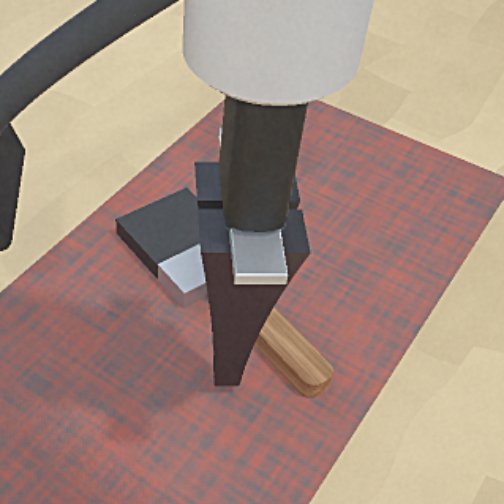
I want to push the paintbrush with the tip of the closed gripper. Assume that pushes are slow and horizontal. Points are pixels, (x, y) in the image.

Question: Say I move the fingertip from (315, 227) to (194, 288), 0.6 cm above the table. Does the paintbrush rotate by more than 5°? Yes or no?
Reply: Yes
